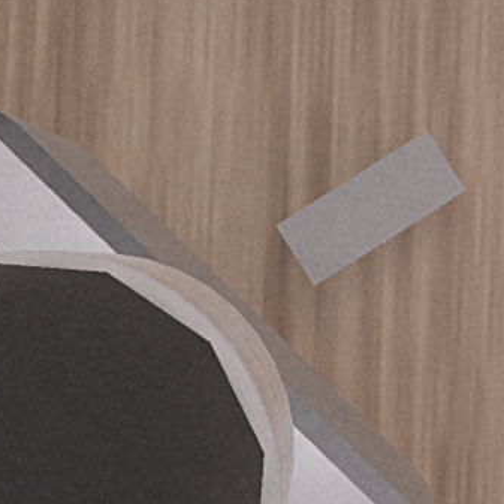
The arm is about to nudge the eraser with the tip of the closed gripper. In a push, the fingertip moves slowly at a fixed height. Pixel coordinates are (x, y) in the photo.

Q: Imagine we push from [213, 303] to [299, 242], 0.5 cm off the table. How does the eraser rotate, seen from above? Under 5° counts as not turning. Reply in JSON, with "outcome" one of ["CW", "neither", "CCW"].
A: {"outcome": "neither"}
